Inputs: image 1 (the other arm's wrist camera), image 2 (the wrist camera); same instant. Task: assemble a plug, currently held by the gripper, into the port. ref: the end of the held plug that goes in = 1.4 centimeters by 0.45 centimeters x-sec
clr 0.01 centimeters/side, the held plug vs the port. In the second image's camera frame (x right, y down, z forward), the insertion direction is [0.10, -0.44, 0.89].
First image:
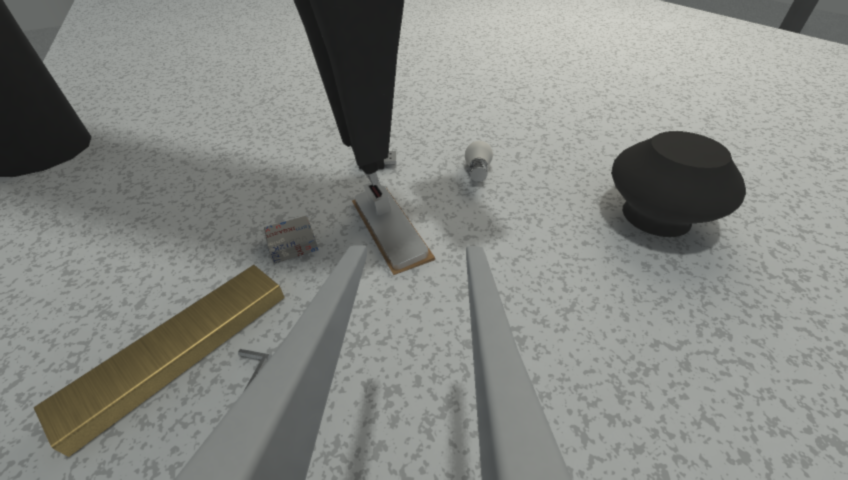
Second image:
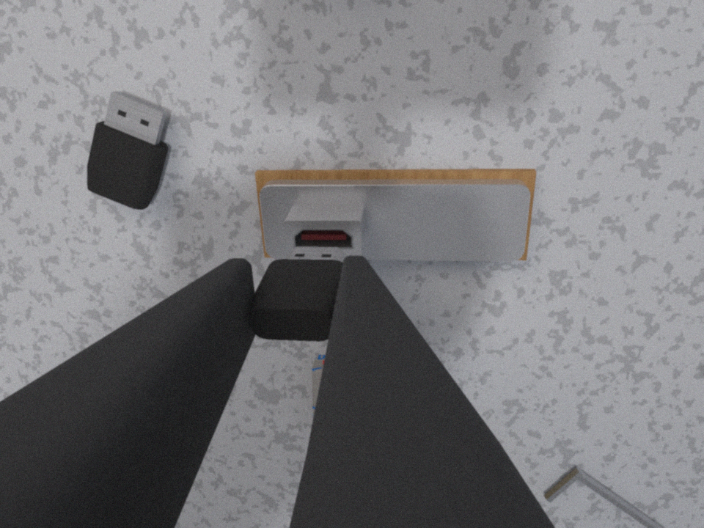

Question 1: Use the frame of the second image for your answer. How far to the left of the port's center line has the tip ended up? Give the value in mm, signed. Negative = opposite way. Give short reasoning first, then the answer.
Tip at (317, 254), port at (323, 238)
Gap along the axis ≈ 9.3 mm
Pushed straight in, it lands at (323, 238)
Its miss has a component of 0.1 px to the right
Scale that way ≈ 4.03 px/mm
Offset = 0.1 / 4.03 = 0.0 mm
Answer: 0.0

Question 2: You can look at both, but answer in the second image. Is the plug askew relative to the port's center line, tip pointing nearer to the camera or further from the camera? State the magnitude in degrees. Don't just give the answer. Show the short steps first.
If it were straight, the plug would be seen about 27° from end-on
It's seen about 32° from end-on
Its tail end leans 32 - 27 = 5° further from the camera, so its tip points nearer to the camera
Answer: 5° nearer

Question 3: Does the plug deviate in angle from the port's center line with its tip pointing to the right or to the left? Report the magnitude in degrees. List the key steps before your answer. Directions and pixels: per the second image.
Tip at (317, 254)
20 mm back along its center line: (299, 303)
If it were straight, that would be at (302, 297)
The difference has a component of 1.3 px to the left
At about 4.92 px/mm, that's 1.3 / 4.92 = 0.3 mm
Its tail end leans asin(0.3 / 20) = 1° that way, so its tip points to the right
Answer: 1° right
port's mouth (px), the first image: (375, 190)
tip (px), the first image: (372, 178)
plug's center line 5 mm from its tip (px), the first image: (370, 171)
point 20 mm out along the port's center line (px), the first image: (368, 163)
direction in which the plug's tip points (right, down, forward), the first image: [0.20, 0.69, 0.70]
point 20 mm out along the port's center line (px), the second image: (310, 275)
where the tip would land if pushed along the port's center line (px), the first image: (375, 190)
